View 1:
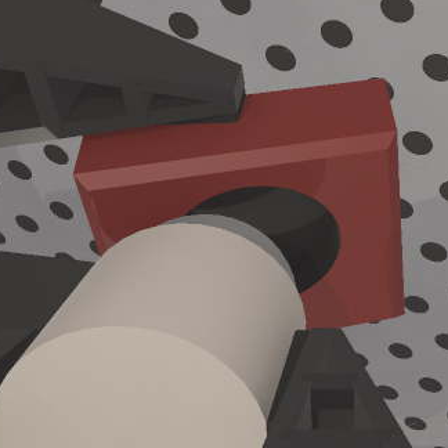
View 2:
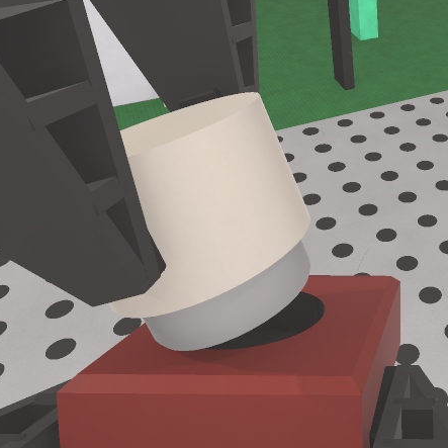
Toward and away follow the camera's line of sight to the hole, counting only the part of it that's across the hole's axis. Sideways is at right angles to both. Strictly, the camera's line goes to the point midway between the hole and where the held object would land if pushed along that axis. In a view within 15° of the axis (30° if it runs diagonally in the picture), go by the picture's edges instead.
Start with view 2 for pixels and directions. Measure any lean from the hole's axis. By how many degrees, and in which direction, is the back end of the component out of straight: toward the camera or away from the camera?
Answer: 5°, toward the camera
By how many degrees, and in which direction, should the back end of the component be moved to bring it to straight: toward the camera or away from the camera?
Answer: 5°, away from the camera
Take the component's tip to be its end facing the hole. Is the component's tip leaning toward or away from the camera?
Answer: It's leaning away from the camera.
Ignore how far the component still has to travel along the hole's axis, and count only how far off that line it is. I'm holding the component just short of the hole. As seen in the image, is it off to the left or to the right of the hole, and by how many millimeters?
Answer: To the left, 1.8 mm
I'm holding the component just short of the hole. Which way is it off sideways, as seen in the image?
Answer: Left.
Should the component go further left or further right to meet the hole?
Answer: right
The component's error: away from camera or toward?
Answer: Toward the camera.
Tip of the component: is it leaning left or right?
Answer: Right.
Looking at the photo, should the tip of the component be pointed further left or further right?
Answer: It should be pointed further left.
